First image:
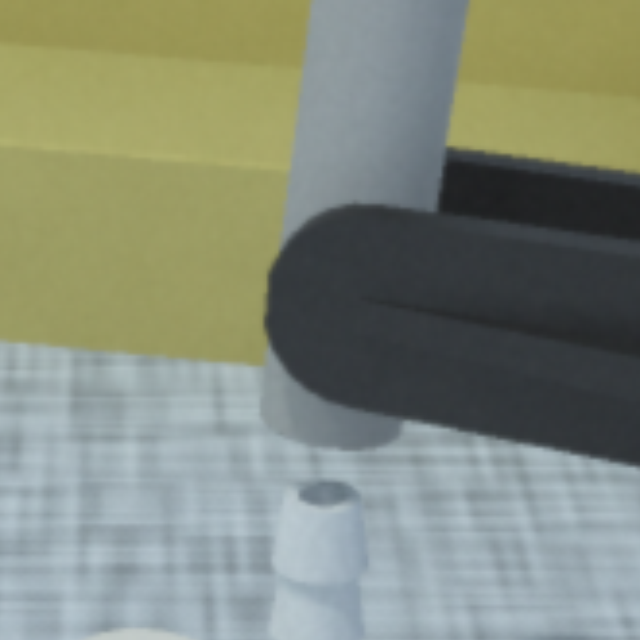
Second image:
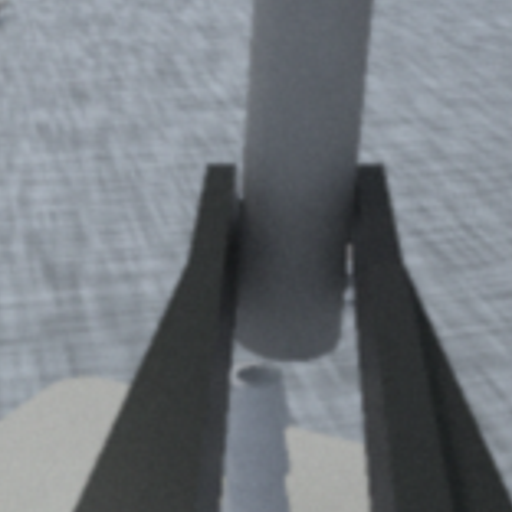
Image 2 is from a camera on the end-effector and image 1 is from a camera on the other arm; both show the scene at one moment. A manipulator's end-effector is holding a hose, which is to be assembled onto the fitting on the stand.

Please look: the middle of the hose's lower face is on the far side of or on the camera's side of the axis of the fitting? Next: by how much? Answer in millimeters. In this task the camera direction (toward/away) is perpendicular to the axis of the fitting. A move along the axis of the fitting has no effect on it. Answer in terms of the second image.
0 mm
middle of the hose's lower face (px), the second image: (286, 334)
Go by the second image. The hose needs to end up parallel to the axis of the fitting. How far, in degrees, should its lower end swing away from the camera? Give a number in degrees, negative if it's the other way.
-5
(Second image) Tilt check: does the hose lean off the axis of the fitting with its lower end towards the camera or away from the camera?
away
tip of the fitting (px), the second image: (254, 374)
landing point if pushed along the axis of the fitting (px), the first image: (327, 477)
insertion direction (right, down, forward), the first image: [-0.04, 0.83, 0.56]
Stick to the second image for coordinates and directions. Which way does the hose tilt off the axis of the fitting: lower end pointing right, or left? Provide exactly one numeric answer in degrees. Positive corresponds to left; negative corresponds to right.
4
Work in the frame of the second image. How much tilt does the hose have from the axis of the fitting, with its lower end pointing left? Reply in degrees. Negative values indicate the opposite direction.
4
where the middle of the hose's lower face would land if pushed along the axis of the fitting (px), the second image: (286, 373)
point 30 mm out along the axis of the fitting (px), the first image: (336, 165)
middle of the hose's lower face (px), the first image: (329, 423)
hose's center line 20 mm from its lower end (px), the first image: (361, 203)
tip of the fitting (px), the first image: (322, 495)
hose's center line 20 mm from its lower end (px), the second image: (298, 183)
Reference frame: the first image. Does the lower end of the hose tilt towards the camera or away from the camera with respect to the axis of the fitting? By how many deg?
towards, 3 degrees
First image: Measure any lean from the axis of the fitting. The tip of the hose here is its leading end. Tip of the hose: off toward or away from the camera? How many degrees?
Toward, 3°
